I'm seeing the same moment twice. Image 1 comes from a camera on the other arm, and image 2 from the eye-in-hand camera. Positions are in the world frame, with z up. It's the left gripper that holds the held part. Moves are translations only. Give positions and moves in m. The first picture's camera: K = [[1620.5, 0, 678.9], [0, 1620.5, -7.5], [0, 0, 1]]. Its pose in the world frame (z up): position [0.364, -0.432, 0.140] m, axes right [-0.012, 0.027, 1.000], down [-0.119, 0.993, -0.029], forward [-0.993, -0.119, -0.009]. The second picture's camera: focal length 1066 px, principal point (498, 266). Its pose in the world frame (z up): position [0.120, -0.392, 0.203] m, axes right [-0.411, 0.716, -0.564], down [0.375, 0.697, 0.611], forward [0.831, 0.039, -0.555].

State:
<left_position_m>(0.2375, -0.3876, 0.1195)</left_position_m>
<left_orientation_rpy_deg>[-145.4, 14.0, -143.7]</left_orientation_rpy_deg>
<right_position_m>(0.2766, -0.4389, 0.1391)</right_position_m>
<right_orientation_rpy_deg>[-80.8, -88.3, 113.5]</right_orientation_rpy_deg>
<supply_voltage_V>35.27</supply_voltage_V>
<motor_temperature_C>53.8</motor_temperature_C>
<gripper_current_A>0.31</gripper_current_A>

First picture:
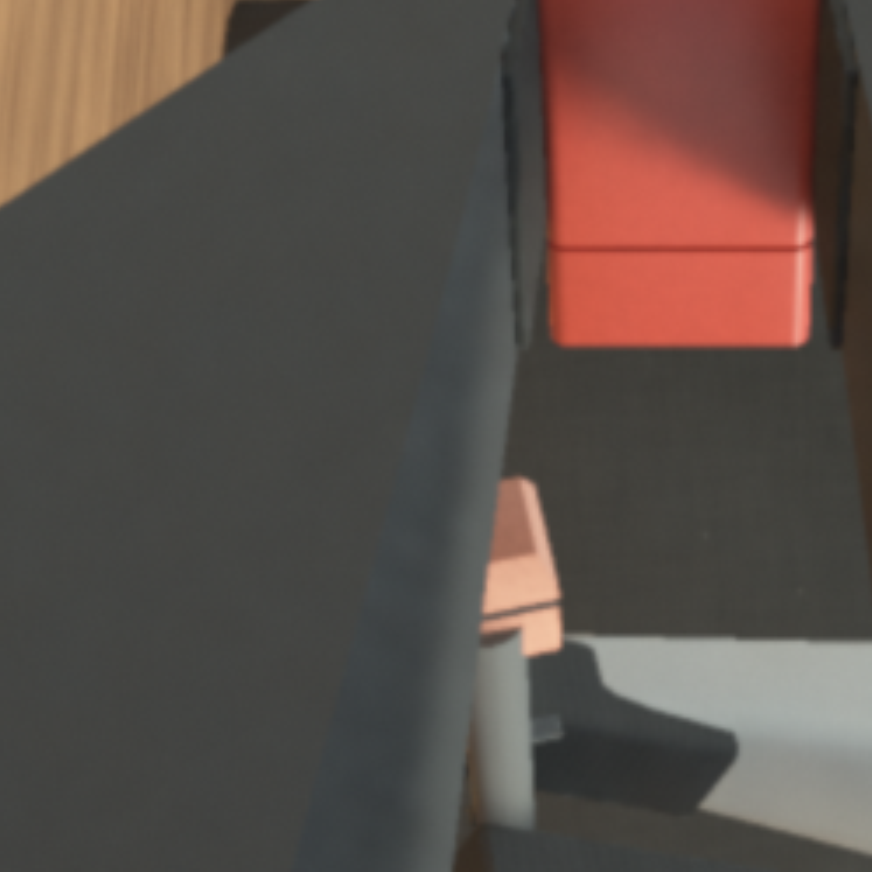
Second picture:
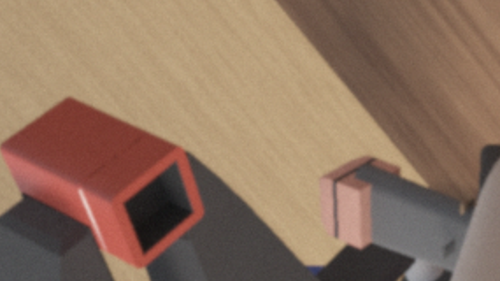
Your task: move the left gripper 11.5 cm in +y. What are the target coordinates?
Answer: (0.2375, -0.2726, 0.1195)
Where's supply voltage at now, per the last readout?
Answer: 35.27 V
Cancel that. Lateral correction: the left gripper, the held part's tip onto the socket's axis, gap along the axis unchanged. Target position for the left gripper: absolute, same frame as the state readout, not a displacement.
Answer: (0.2403, -0.3853, 0.1330)
